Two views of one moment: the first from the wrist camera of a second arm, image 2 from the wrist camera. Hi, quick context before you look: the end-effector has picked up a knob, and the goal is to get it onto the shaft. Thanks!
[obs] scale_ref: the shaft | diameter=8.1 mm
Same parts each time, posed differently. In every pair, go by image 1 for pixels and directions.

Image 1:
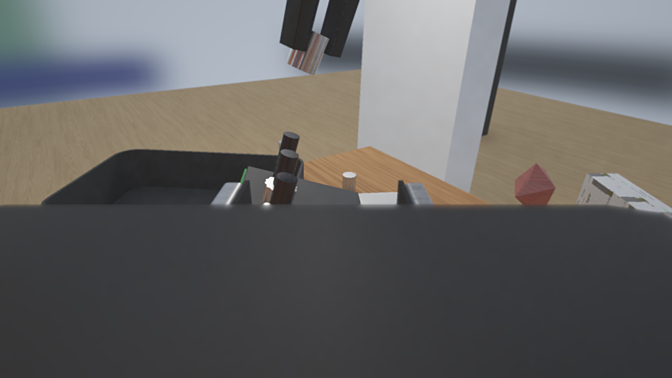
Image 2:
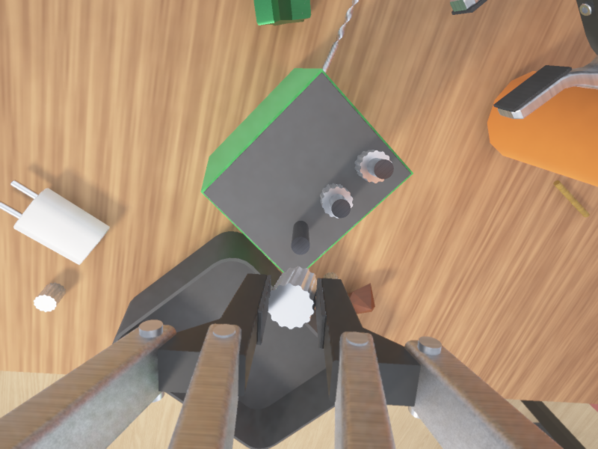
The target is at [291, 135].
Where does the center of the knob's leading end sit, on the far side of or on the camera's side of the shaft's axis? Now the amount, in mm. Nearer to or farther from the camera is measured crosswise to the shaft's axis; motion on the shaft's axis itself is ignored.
far side, 4.1 mm

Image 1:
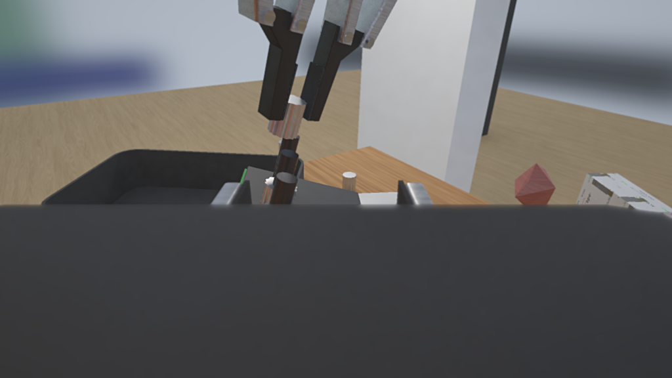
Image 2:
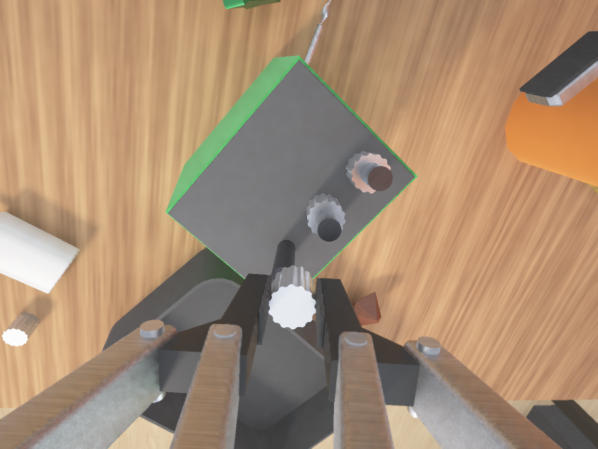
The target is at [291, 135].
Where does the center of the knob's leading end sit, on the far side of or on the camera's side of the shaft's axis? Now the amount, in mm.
camera's side, 1.0 mm

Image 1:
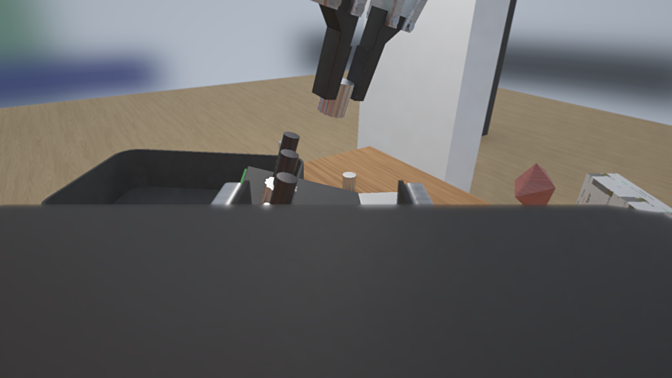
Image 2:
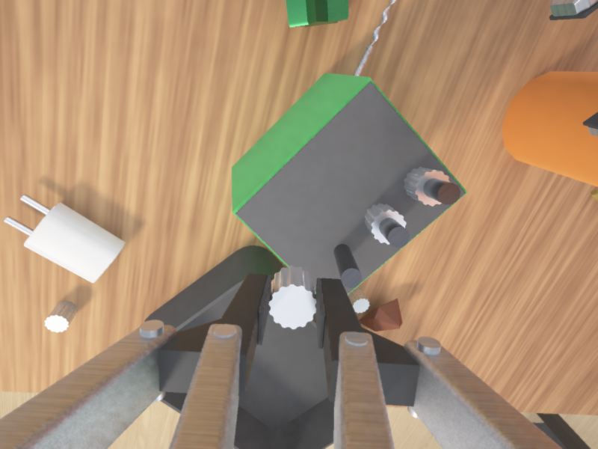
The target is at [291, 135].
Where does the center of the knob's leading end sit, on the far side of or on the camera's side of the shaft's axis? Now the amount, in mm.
far side, 16.4 mm

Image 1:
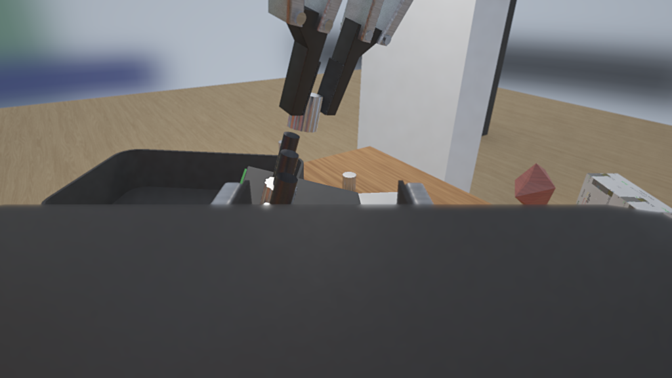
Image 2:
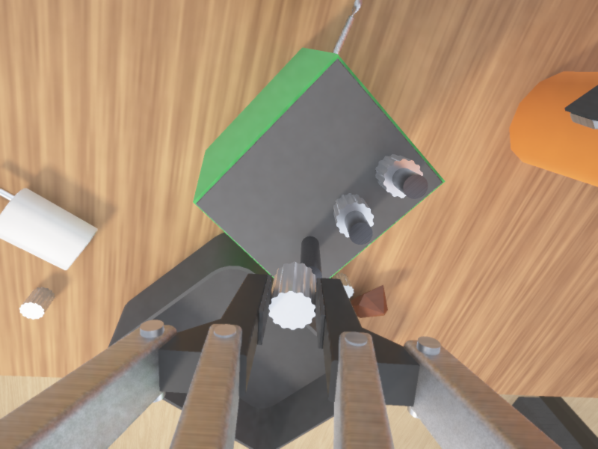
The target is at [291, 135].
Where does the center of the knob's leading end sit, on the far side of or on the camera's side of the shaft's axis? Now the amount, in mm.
far side, 4.0 mm

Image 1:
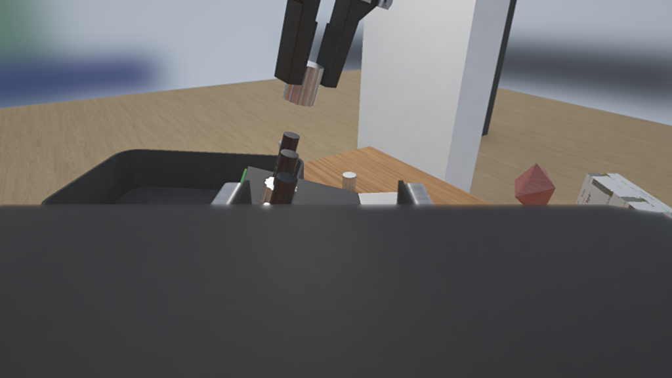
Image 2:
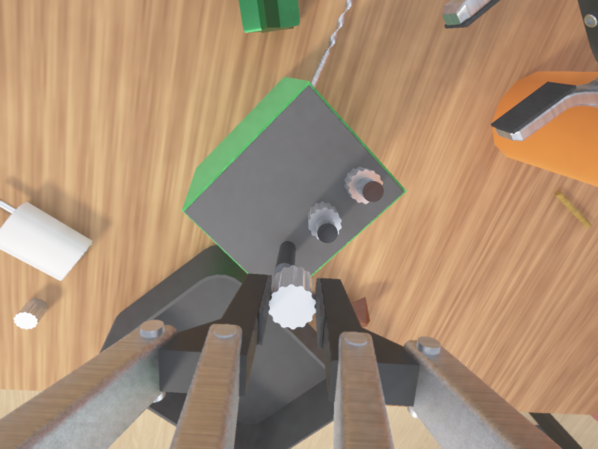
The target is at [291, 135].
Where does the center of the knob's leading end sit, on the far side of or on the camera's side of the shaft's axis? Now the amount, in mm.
camera's side, 4.6 mm
